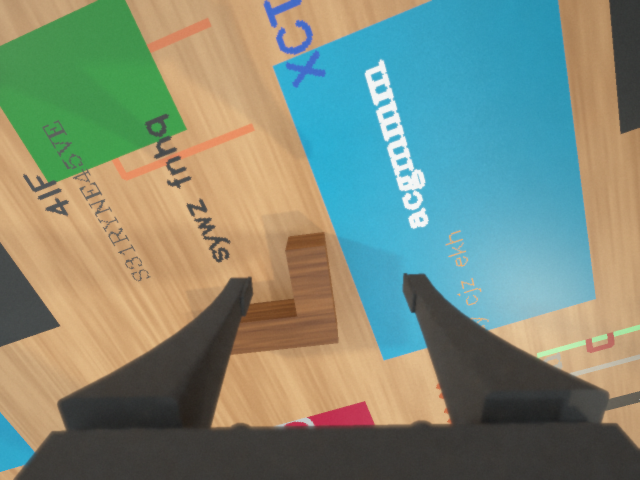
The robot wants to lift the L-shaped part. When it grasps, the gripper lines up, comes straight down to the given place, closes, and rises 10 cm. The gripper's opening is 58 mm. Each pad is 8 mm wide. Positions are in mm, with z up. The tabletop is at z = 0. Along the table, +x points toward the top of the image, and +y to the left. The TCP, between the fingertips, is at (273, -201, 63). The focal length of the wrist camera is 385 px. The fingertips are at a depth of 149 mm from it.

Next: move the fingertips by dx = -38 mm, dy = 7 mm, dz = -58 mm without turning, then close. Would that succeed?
Yes

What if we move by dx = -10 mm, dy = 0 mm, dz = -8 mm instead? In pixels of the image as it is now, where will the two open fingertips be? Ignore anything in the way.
(257, 298) and (396, 295)

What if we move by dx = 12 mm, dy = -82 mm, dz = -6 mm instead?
(462, 251) and (612, 248)
